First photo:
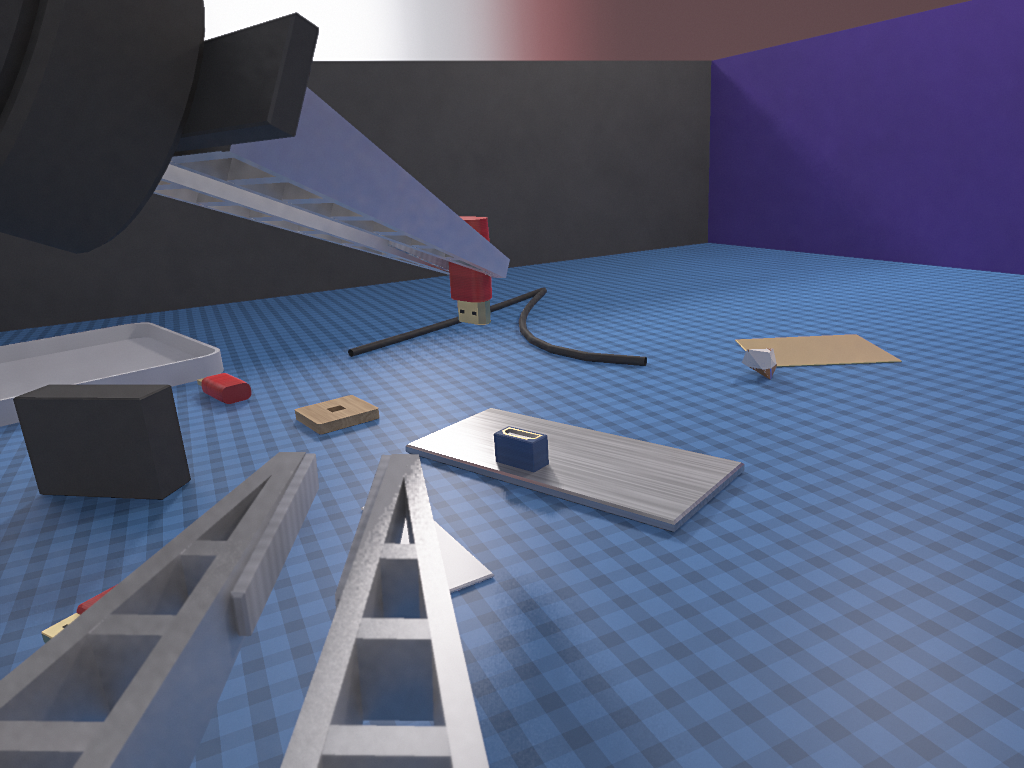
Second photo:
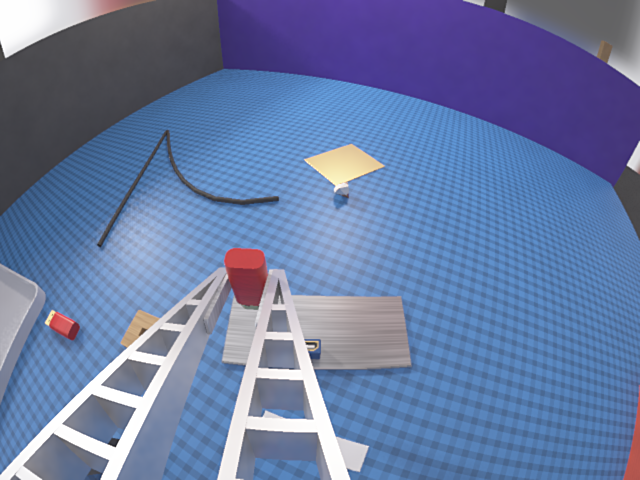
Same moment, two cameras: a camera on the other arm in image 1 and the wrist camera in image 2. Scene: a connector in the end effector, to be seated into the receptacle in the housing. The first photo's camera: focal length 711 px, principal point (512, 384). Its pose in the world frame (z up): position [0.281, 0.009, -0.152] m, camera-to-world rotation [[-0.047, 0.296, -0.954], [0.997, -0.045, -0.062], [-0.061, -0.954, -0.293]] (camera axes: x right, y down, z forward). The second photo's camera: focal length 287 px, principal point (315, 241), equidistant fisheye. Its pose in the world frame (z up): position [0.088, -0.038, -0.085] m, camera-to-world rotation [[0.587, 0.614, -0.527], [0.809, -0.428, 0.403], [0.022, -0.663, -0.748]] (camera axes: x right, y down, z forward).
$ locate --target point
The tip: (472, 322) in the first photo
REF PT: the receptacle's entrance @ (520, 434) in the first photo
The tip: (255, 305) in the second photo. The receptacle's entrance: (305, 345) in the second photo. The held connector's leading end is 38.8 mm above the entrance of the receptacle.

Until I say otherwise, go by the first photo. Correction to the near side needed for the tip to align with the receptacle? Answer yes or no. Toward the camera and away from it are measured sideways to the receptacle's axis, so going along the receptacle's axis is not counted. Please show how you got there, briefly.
The first photo: tip at (472, 322), receptacle at (520, 434)
The second photo: tip at (255, 305), receptacle at (305, 345)
Let g be the gap along the axis, d the offset away from the first photo's camera, and s the offset to the right in the first photo
s ≈ -14.7 mm
In the first photo it looks 43.1 mm out along the axis: 0.93 g + 0.36 d + 0.01 s = 43.1
In the second photo it looks -23.7 mm across the axis (right is positive): -0.62 d + 0.78 s = -23.7
Solving: g = 38.9 mm, d = 19.7 mm
=> Yes
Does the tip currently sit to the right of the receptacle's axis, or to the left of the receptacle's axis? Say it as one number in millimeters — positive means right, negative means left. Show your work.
Tip at (472, 322), receptacle at (520, 434)
Gap along the axis ≈ 38.8 mm
Pushed straight in, it lands at (480, 418)
Its miss has a component of 38.5 px left
Scale that way ≈ 2.62 px/mm
Offset = 38.5 / 2.62 = 14.7 mm
=> -14.7
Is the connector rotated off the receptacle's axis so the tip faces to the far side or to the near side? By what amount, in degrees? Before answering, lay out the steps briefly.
If it were straight, the connector would be seen about 78° from end-on
It's seen about 76° from end-on
Its upper end leans 78 - 76 = 2° to the near side, so its tip points to the far side
=> 2° to the far side
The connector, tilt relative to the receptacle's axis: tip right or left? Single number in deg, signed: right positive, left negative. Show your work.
Tip at (472, 322)
30 mm back along its center line: (468, 242)
If it were straight, that would be at (466, 241)
The difference has a component of 1.6 px right
At about 2.74 px/mm, that's 1.6 / 2.74 = 0.6 mm
Its upper end leans asin(0.6 / 30) = 1° that way, so its tip points left
=> -1
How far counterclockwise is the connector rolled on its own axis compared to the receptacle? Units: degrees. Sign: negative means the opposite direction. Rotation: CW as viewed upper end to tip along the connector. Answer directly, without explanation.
1
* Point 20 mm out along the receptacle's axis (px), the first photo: (517, 382)
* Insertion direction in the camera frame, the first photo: [0.06, 0.95, 0.29]
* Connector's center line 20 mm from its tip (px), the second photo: (250, 284)
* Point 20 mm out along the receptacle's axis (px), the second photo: (304, 332)
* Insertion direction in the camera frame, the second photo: [-0.02, 0.66, 0.75]
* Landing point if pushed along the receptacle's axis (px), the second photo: (265, 336)
